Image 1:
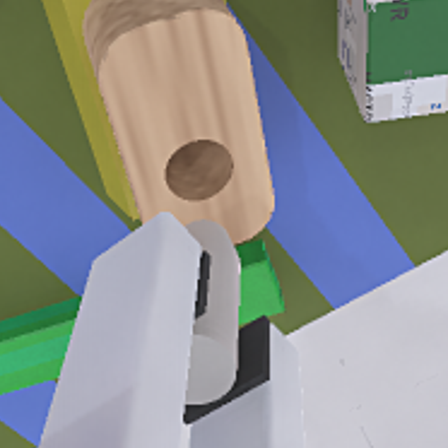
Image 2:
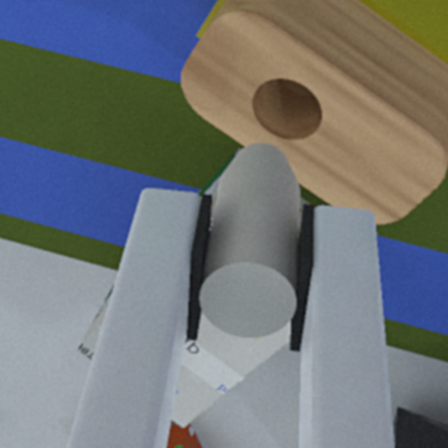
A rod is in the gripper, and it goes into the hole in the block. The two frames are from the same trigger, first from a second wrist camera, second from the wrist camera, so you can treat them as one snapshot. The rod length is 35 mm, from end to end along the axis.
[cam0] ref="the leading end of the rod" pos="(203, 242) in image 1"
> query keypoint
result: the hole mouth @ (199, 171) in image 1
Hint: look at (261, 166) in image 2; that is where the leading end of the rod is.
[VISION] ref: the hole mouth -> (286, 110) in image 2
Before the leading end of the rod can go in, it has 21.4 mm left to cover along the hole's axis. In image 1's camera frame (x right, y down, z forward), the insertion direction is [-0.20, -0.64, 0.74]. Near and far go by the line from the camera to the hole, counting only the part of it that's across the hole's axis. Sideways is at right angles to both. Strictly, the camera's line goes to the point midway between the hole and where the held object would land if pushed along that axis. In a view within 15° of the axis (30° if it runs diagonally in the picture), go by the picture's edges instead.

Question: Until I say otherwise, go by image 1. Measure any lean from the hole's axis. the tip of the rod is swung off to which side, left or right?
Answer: right

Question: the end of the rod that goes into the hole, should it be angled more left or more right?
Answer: left

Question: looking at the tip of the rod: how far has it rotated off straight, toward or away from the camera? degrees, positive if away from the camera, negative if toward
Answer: +10.5°

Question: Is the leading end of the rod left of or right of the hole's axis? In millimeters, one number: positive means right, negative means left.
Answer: -4

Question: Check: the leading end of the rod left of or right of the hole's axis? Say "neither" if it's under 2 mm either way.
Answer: left

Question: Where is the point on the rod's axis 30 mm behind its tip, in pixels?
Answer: (192, 348)

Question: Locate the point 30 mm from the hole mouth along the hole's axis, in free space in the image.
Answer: (240, 263)

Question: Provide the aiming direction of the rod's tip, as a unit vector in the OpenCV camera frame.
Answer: [0.09, -0.59, 0.80]

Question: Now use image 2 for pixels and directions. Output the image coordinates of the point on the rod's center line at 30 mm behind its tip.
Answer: (250, 277)

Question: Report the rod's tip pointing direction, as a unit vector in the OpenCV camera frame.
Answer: [0.09, -0.59, 0.80]

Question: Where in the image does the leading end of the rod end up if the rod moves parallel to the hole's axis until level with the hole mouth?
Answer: (297, 94)

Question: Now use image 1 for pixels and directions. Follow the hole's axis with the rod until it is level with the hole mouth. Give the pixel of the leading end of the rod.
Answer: (178, 178)

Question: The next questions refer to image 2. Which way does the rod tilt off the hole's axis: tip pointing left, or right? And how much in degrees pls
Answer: left, 10.7 degrees

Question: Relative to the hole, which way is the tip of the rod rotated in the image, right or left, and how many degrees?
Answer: Left, 10.7 degrees
